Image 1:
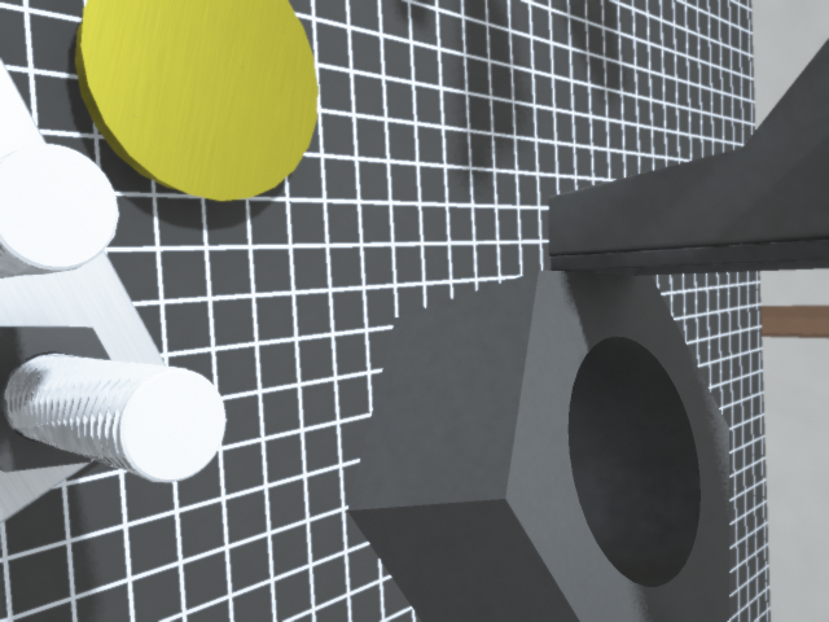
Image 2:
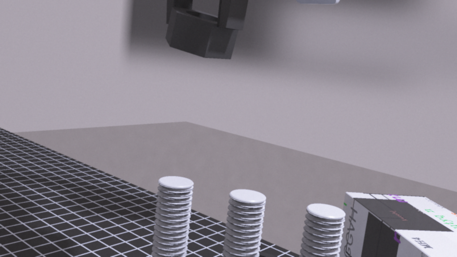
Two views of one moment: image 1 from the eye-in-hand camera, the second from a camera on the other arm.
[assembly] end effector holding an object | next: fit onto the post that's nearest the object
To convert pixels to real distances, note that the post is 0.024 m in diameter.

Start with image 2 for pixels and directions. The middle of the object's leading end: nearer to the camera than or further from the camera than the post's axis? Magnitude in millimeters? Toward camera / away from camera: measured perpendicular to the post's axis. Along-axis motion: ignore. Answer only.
0.5 mm nearer

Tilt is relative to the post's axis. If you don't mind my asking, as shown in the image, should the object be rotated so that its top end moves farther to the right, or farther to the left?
Its top end should move 8° farther to the left.

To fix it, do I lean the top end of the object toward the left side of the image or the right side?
Left side

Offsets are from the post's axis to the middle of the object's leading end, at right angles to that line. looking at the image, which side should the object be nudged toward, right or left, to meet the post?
left

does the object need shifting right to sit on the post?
no

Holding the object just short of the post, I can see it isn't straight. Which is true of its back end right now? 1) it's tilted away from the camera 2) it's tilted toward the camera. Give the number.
2
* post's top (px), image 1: (177, 425)
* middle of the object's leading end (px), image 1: (487, 472)
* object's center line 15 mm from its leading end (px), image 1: (595, 461)
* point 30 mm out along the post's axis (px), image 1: (257, 444)
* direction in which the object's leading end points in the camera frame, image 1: [-0.69, 0.23, 0.68]
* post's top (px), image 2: (176, 180)
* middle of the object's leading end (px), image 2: (197, 48)
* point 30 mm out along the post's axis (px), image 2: (180, 136)
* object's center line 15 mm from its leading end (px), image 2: (203, 25)
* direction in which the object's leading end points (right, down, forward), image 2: [-0.25, 0.91, 0.33]
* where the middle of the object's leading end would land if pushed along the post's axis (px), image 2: (184, 181)
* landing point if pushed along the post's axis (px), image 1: (158, 407)

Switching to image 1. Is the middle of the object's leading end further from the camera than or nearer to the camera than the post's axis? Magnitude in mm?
4.9 mm nearer

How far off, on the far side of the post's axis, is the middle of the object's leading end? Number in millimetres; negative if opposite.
-4.9
